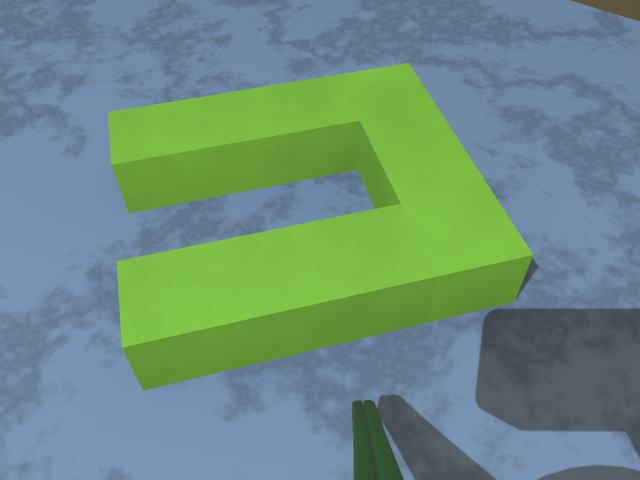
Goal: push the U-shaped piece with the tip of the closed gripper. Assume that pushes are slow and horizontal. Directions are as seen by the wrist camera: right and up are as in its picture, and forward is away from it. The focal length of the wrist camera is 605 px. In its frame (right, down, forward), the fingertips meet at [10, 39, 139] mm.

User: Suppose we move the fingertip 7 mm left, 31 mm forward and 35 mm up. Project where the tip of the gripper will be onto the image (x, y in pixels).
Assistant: [331, 251]

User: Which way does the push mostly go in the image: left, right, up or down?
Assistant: up

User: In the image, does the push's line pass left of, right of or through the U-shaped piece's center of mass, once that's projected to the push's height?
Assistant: Through it

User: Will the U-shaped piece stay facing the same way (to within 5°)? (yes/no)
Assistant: yes
